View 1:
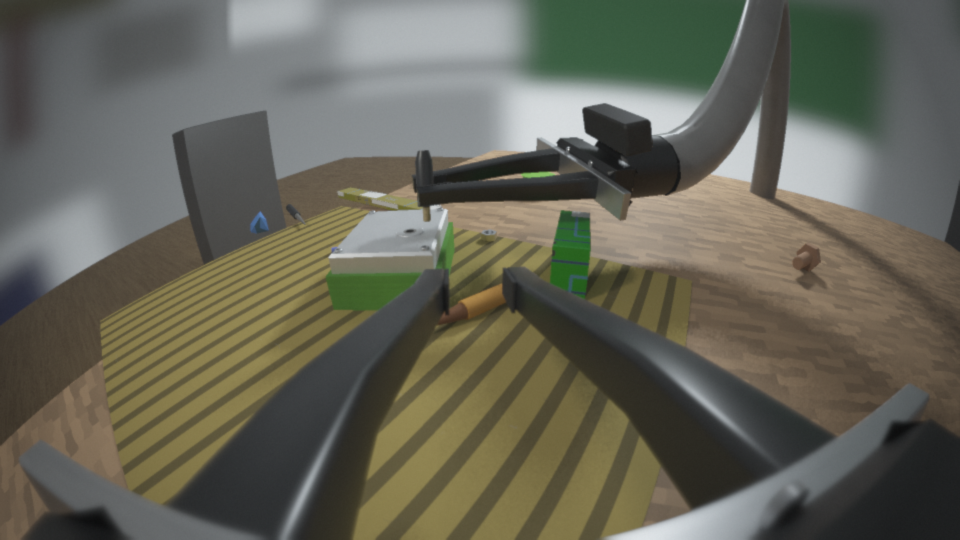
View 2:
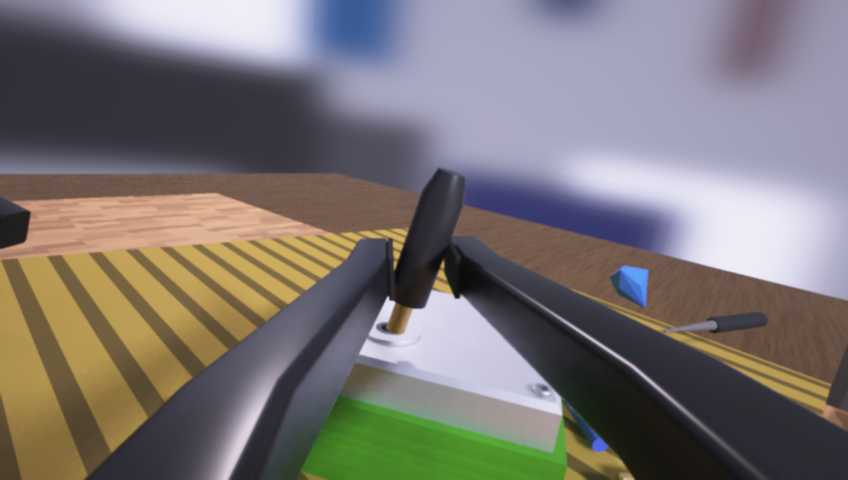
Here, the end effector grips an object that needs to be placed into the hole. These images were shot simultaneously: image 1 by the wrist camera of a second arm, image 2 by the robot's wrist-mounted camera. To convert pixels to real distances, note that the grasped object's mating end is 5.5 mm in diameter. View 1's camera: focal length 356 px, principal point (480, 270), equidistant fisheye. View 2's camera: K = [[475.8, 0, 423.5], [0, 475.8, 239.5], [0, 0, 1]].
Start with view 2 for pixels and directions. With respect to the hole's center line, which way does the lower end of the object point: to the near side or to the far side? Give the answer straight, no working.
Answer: far side

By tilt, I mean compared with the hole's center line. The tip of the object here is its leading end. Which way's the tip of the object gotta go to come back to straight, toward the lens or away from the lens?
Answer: Toward
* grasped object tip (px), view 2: (394, 331)
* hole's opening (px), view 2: (390, 328)
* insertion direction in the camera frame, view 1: [0.03, 0.89, 0.46]
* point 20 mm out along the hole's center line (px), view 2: (398, 268)
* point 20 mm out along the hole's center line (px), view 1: (407, 203)
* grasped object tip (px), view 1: (427, 221)
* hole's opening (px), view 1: (409, 231)

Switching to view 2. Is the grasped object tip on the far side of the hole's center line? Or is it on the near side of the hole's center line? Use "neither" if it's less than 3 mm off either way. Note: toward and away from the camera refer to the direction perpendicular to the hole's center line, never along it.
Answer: near side
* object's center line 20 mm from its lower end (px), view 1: (425, 192)

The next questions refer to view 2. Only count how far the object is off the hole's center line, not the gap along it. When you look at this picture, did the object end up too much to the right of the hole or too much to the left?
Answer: right

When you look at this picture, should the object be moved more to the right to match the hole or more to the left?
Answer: left
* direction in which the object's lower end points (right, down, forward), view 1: [0.04, 0.96, 0.28]
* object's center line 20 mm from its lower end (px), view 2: (416, 270)
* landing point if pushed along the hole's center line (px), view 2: (392, 346)
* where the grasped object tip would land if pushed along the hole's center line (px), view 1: (427, 228)
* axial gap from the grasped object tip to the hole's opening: 5 mm
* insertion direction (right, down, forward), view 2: [-0.14, 0.96, 0.24]
